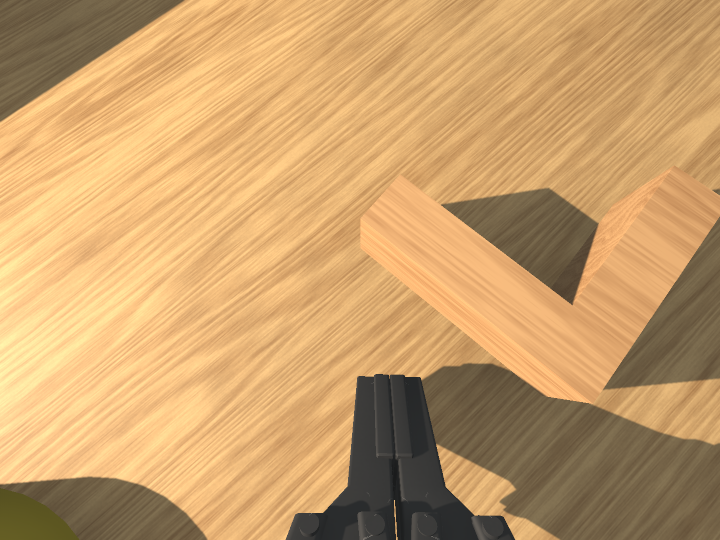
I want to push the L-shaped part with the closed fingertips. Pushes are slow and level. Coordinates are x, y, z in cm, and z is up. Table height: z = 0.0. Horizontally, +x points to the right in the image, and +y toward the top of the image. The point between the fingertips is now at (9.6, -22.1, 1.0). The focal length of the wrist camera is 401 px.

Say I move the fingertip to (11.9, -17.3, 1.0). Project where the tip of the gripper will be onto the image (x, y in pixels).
(447, 265)

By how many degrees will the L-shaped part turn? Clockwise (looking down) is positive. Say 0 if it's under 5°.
22
